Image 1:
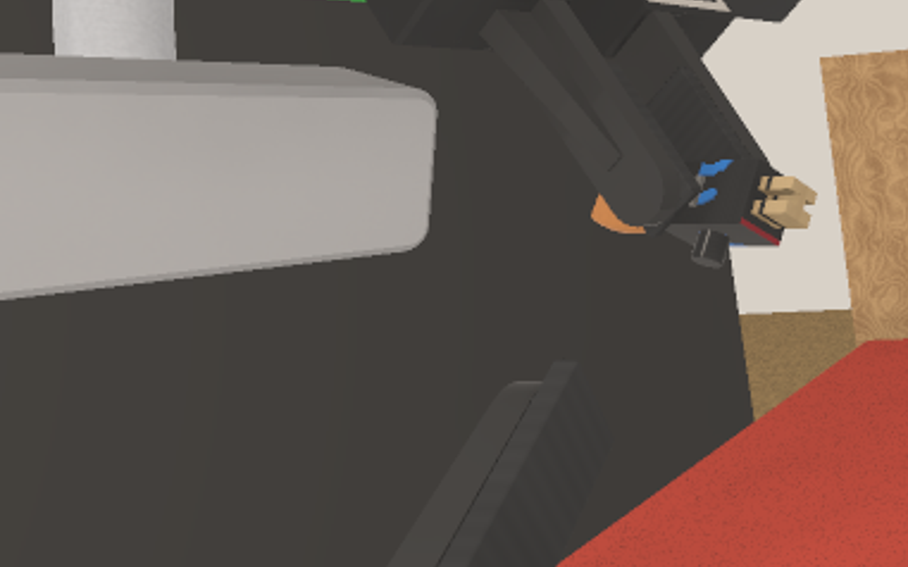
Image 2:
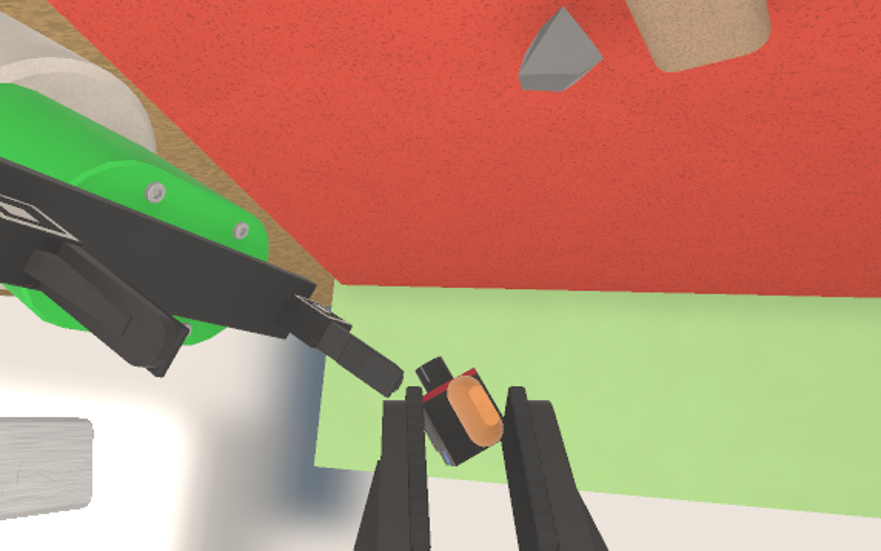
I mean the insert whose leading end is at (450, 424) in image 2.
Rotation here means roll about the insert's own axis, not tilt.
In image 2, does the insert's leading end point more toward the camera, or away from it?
away

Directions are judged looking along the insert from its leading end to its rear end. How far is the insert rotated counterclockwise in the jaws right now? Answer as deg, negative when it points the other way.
-29
